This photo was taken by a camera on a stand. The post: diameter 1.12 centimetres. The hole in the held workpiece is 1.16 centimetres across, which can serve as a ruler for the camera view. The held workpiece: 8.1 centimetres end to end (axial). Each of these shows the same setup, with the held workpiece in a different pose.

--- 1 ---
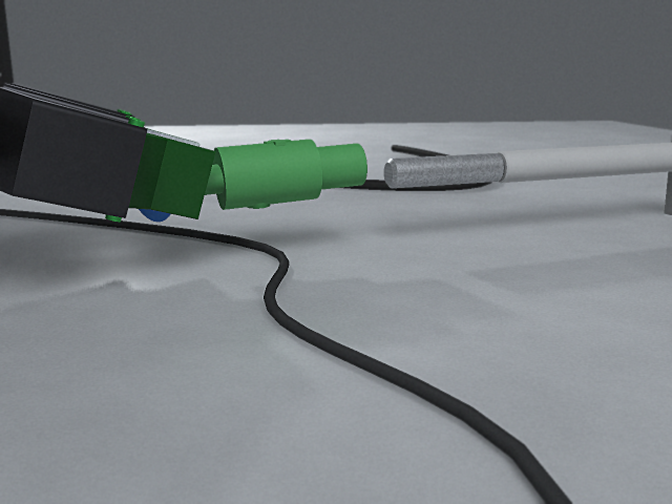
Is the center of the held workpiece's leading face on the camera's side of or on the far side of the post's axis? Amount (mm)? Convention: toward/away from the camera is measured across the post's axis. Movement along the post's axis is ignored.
Camera's side, 0.5 mm
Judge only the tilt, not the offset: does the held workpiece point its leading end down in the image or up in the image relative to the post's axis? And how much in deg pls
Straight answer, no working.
Up, 2.7 deg
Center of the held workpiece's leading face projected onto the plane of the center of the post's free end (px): [388, 162]

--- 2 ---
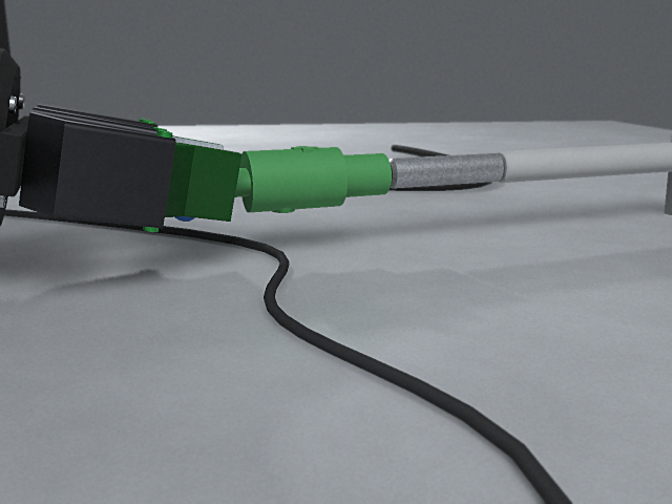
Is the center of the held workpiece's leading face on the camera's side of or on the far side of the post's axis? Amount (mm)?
0.0 mm
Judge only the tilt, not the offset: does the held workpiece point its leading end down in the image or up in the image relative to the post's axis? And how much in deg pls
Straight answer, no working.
0.0 deg
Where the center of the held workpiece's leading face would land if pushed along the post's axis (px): [388, 173]

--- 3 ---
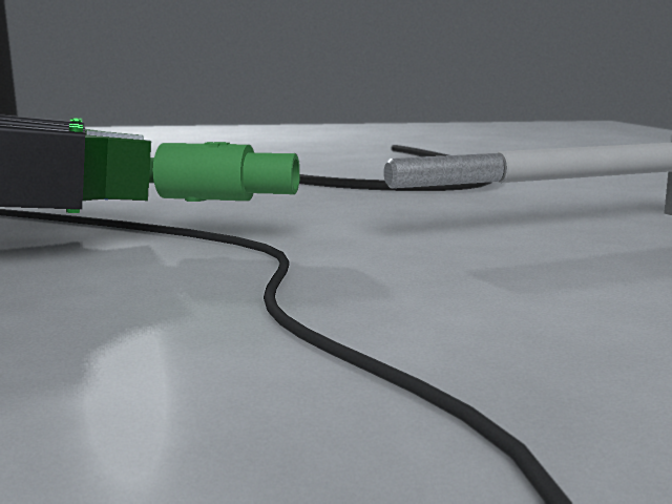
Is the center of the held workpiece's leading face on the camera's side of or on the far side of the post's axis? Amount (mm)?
Far side, 13.3 mm
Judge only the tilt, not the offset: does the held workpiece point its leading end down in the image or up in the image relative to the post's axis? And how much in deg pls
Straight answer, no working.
Down, 4.8 deg
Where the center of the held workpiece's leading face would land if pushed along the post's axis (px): [374, 169]

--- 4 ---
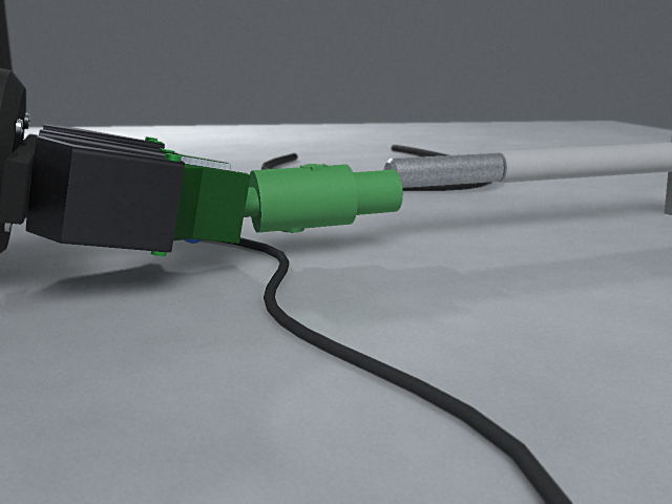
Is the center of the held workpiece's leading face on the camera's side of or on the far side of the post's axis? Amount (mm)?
Camera's side, 6.5 mm
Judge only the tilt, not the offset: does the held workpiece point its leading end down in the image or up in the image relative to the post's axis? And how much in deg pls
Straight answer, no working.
Up, 0.6 deg
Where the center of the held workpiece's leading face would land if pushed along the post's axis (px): [396, 190]

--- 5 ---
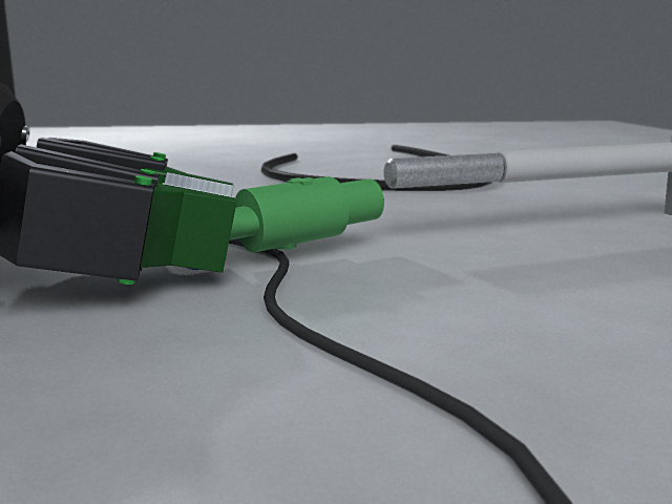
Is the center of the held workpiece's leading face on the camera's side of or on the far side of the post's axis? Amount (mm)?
Far side, 1.8 mm
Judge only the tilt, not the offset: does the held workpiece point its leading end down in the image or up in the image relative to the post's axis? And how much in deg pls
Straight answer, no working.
Up, 4.5 deg
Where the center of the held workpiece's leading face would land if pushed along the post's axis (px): [387, 198]
